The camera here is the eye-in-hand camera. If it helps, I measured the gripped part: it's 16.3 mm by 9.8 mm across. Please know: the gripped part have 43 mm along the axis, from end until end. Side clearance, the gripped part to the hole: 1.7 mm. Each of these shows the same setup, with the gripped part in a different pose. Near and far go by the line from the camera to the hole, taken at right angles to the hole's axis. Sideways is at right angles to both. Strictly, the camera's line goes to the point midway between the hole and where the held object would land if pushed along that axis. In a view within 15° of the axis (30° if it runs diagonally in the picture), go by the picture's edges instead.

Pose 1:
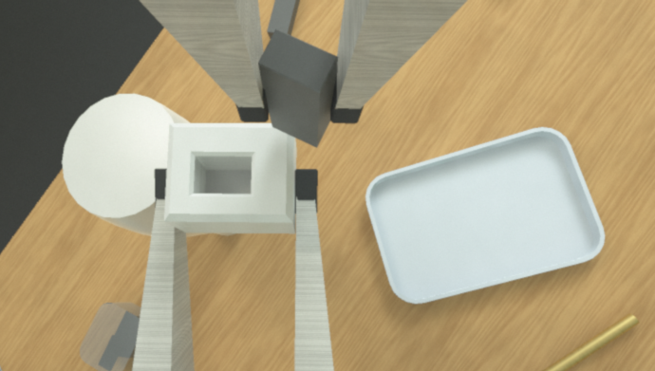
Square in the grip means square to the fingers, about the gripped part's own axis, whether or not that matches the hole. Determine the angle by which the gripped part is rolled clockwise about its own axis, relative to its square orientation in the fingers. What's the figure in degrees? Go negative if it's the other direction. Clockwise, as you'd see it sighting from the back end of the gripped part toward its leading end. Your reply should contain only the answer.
25
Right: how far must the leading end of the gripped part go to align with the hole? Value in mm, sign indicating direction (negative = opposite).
-30
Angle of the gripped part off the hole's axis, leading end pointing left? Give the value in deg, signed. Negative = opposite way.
-1

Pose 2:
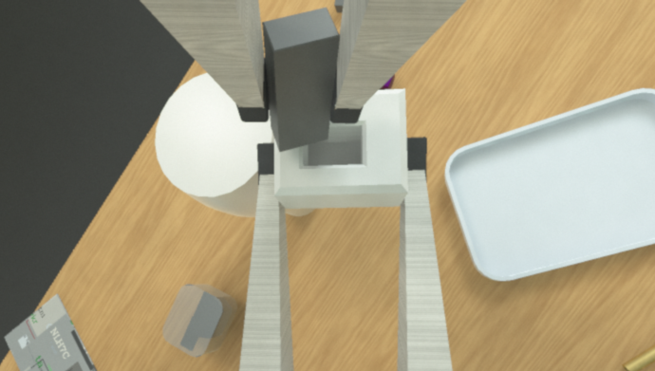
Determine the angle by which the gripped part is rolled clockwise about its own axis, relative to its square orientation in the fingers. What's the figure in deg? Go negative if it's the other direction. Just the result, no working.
-18
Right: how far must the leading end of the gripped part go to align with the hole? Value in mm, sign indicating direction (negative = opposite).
10
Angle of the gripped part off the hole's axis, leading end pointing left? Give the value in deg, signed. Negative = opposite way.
10

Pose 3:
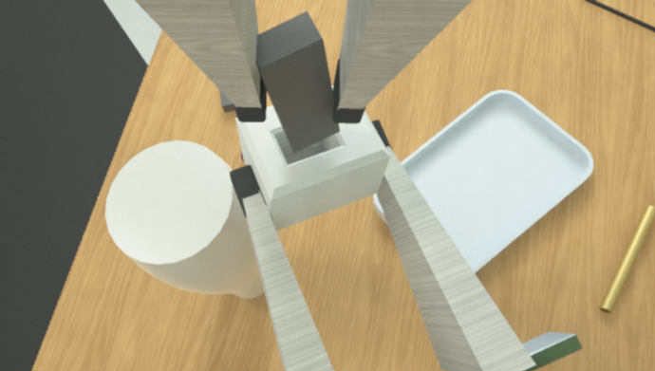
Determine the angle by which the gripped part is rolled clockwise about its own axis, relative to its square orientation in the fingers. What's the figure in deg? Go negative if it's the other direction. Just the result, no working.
-24
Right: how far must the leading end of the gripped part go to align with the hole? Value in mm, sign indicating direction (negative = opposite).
-1
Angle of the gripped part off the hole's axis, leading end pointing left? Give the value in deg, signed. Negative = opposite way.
-10

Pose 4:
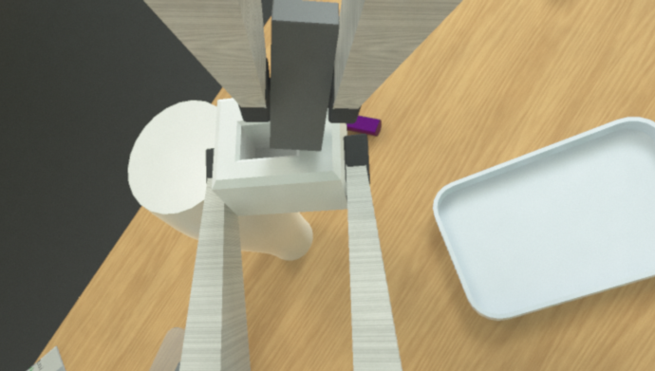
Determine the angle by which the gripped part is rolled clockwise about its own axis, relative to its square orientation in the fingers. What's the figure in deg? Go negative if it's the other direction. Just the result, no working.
1
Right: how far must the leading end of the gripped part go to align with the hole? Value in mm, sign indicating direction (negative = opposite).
-8
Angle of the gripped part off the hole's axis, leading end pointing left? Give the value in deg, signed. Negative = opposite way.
20

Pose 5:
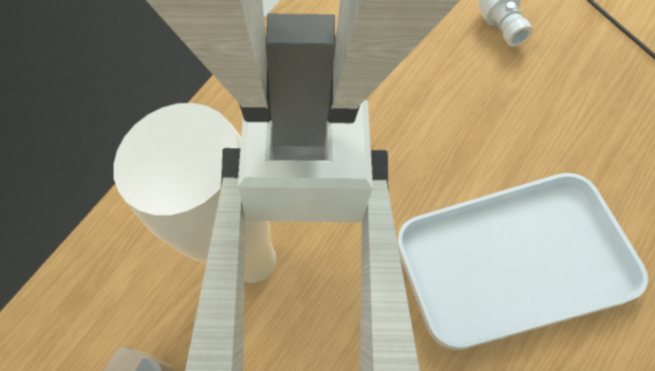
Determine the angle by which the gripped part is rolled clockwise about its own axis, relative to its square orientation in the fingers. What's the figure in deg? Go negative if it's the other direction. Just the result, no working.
0
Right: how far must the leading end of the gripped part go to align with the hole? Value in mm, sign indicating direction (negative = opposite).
0
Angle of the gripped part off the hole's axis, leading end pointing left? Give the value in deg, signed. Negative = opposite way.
0

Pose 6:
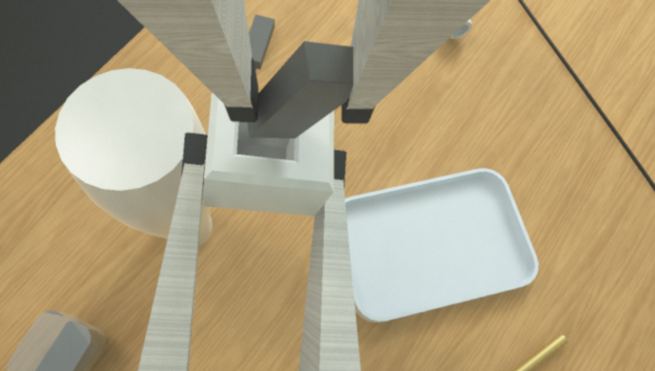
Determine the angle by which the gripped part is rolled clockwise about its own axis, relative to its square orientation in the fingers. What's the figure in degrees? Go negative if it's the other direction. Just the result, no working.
-9
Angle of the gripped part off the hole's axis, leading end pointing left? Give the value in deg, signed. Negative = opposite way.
15

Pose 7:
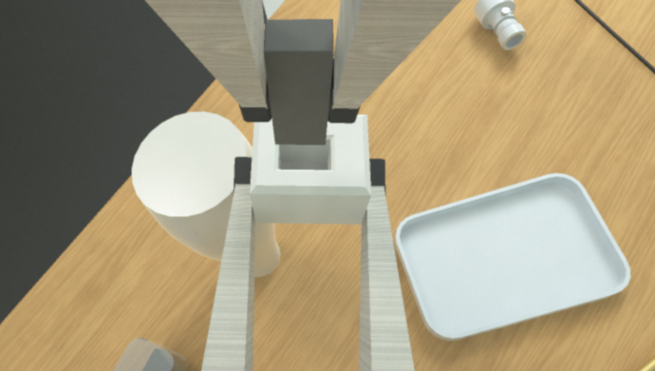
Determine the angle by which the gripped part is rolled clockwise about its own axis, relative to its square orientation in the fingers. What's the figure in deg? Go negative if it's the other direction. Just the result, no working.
0
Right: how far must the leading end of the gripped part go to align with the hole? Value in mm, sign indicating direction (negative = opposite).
2
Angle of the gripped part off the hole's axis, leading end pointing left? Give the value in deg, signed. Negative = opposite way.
-1
